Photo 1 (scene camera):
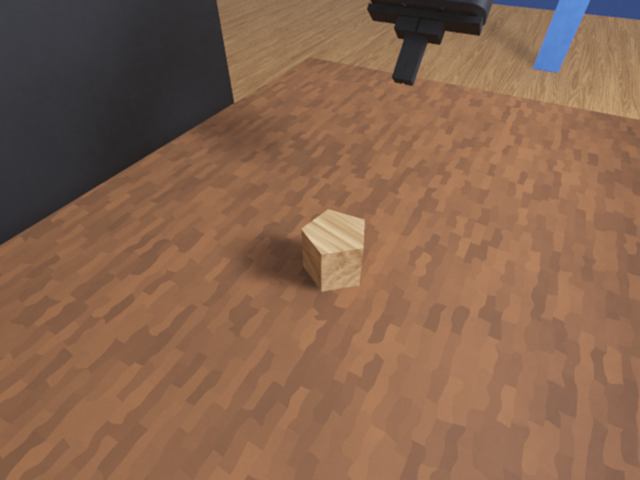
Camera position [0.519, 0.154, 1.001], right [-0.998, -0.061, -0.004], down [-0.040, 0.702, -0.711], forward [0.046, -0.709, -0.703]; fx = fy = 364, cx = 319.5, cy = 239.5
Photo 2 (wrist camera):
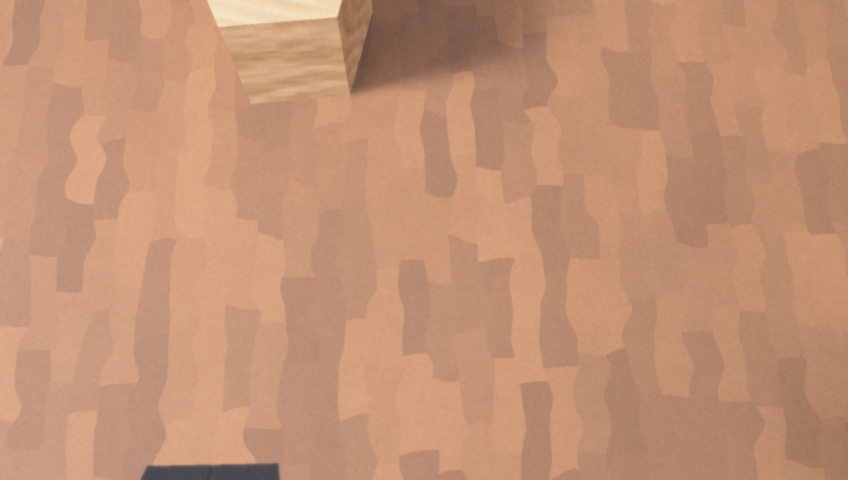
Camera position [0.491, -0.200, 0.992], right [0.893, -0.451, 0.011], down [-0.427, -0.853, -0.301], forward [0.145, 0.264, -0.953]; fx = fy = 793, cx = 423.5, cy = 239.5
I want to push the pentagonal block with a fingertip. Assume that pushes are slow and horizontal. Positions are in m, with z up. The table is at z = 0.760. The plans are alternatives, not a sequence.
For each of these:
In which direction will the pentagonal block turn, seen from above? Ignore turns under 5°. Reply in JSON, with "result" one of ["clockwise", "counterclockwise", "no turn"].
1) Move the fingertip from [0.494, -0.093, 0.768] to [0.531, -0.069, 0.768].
{"result": "counterclockwise"}
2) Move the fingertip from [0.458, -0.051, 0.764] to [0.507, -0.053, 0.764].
{"result": "no turn"}
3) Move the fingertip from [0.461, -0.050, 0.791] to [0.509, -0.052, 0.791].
{"result": "no turn"}
